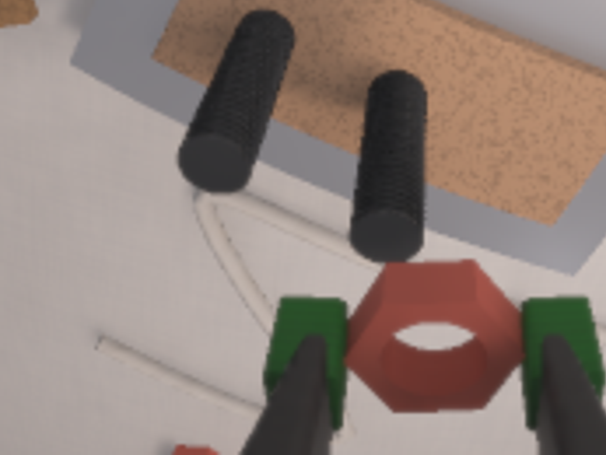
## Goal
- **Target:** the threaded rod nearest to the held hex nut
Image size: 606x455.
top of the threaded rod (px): (386, 240)
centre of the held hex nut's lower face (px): (434, 315)
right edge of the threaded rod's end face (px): (423, 241)
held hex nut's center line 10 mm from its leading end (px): (434, 359)
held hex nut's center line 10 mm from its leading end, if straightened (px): (434, 367)
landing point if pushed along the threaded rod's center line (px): (434, 221)
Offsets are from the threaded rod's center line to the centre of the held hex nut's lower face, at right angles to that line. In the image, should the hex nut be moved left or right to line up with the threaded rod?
Left
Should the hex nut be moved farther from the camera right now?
Yes
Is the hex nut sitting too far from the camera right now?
No
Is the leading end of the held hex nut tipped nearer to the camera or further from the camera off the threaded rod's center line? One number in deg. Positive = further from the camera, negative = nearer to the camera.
8
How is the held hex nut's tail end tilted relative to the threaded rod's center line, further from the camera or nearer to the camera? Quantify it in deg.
nearer, 8°
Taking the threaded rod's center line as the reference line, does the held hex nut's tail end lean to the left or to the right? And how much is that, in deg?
0°
